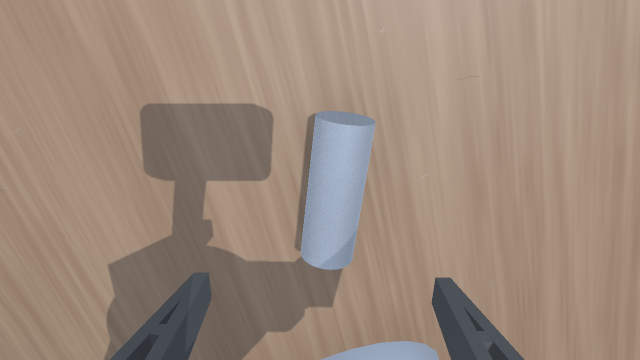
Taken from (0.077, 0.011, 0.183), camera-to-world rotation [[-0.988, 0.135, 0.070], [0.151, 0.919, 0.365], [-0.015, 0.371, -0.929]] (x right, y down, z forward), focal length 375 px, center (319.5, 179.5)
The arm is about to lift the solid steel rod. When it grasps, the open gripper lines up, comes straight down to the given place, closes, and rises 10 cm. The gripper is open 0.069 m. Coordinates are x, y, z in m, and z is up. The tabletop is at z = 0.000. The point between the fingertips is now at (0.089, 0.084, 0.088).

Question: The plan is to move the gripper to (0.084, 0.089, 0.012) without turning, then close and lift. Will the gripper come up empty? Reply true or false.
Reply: false
